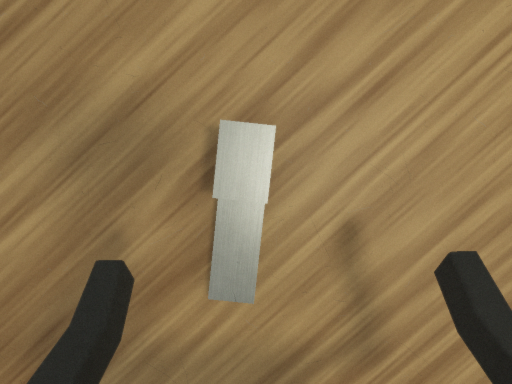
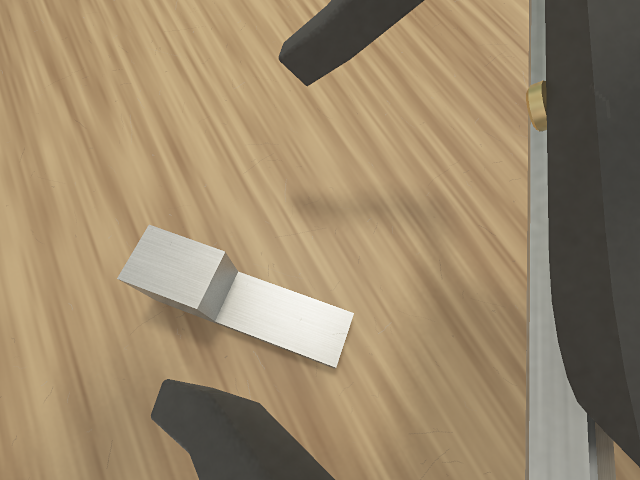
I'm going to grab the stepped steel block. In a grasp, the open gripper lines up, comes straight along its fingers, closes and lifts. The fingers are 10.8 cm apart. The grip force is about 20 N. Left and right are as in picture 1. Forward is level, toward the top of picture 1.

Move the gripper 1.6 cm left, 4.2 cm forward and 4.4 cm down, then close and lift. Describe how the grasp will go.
It's held firmly, and lifts cleanly.

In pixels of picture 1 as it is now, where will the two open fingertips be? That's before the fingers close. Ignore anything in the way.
[125, 153] and [359, 147]
